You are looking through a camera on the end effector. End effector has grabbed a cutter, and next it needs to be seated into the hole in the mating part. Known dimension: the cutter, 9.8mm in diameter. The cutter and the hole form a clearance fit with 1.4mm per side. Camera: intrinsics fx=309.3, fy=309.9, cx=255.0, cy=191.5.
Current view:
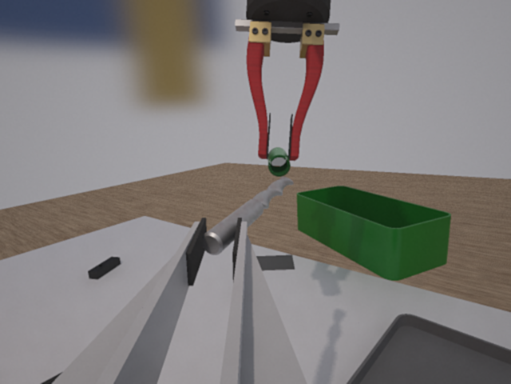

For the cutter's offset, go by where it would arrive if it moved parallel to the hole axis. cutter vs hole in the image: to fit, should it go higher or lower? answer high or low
high
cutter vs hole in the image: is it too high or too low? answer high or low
low
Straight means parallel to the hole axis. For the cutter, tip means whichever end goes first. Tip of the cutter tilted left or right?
Right
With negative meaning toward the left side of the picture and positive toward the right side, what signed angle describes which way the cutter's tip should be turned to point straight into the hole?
-21°
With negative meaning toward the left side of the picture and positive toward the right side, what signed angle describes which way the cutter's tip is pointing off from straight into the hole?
+21°
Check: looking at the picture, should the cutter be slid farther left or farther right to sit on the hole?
Farther left
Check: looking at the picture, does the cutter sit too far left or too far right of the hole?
Too far right
